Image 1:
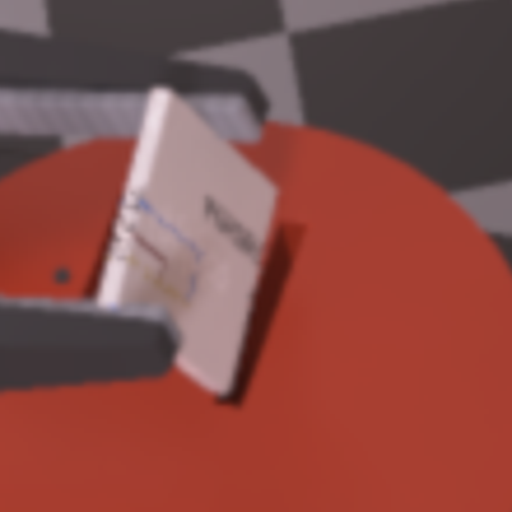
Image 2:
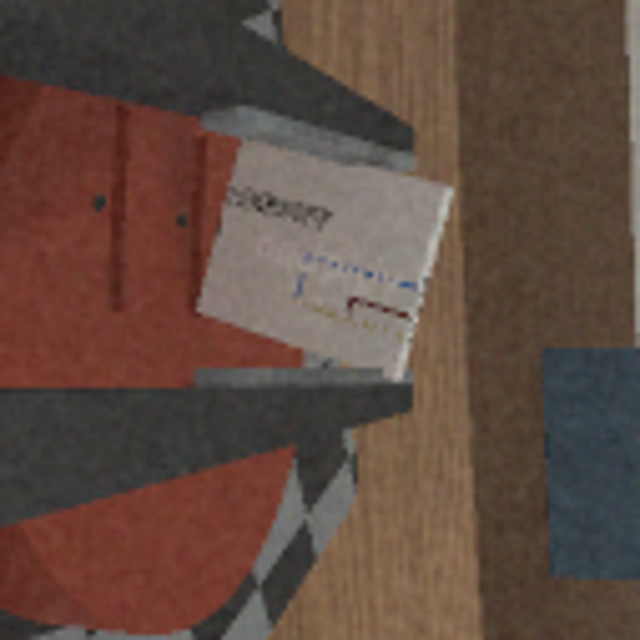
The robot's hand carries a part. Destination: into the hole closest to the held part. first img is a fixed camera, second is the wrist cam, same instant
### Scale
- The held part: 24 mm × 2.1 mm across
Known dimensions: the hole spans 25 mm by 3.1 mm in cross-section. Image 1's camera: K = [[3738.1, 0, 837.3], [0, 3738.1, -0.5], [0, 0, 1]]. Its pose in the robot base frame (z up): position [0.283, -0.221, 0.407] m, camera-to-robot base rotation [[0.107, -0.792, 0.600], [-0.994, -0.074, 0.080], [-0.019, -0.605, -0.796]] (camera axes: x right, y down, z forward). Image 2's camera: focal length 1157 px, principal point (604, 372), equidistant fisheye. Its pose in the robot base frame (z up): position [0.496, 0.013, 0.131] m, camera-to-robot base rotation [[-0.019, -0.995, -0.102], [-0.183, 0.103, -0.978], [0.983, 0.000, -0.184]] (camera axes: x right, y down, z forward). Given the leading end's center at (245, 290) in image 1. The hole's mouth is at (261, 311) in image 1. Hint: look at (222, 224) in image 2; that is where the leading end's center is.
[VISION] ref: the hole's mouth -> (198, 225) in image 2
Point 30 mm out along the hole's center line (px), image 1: (221, 160)
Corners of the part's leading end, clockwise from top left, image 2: (242, 135), (251, 138), (205, 312), (195, 311)
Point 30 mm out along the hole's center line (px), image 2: (403, 214)
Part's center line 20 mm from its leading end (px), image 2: (342, 259)
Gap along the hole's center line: 0.005 m
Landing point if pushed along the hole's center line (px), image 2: (193, 226)
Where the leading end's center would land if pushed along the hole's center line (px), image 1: (251, 312)
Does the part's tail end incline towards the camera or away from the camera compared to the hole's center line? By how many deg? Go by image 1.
10° towards
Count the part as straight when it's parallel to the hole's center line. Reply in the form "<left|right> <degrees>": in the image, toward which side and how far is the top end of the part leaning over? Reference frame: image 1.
left 15
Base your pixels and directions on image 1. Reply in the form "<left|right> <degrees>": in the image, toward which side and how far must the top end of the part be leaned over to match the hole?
right 15
